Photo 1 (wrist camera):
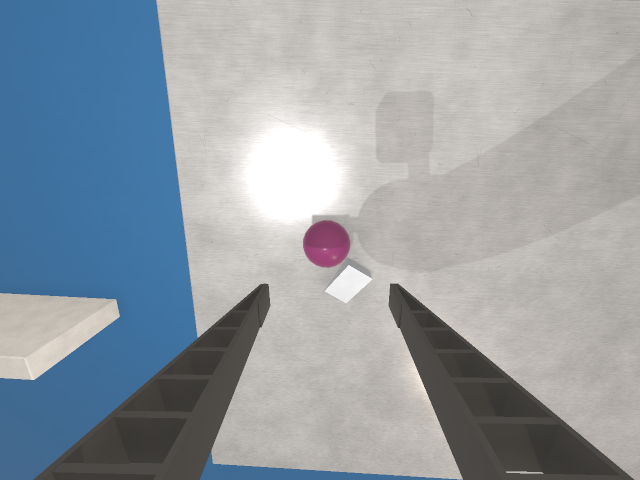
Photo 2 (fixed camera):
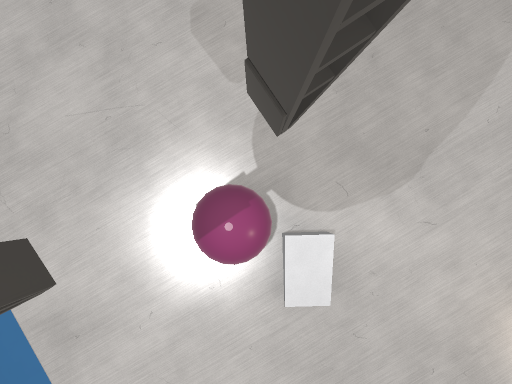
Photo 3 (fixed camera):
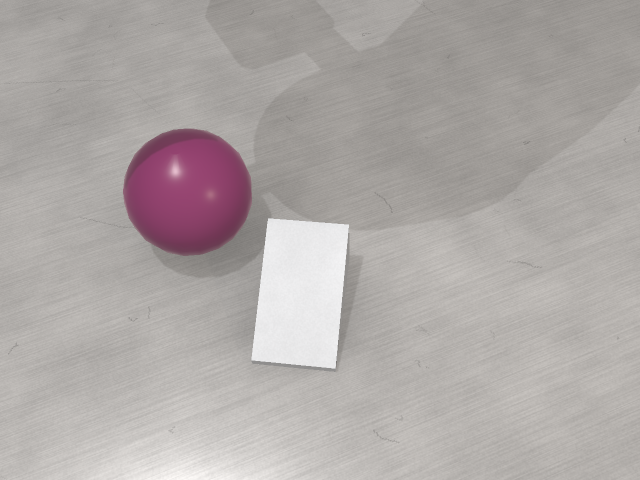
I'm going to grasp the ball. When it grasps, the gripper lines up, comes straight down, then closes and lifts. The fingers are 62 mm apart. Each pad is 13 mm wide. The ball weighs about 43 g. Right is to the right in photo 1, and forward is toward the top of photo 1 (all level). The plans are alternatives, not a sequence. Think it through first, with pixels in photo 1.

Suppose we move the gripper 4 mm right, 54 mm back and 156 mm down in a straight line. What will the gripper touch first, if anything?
Path of the gripper's tip: (328, 294) to (331, 269)
Height above the table: 169 mm to 13 mm
After 153 mm, a finger hits the wedge at (359, 271).
Answer: The wedge

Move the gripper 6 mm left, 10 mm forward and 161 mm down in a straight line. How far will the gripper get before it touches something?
Path of the gripper's tip: (328, 294) to (323, 214)
Height above the table: 169 mm to 7 mm
Nothing is in the way.
Answer: All the way
